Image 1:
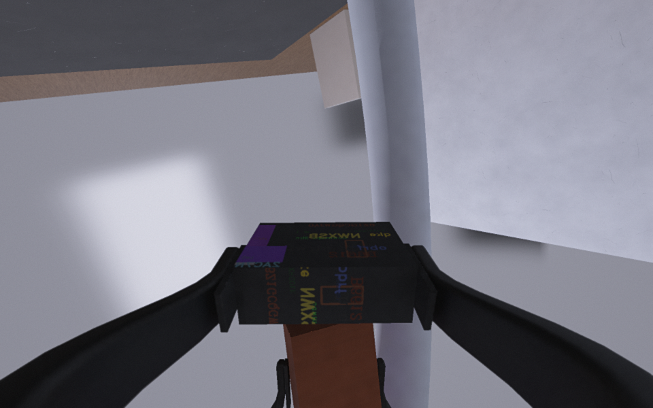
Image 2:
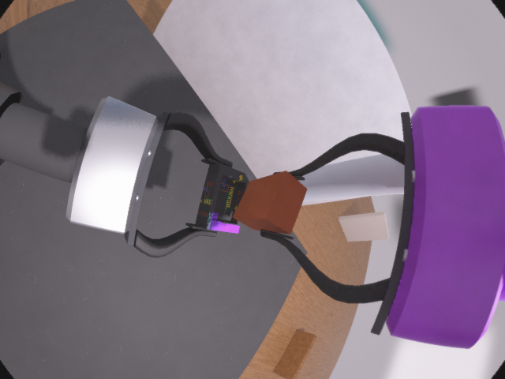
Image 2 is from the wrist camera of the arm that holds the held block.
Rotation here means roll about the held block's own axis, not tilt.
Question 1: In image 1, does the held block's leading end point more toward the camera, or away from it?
toward
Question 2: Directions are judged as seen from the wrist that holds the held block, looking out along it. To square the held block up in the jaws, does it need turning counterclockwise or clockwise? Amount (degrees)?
counterclockwise, 18°
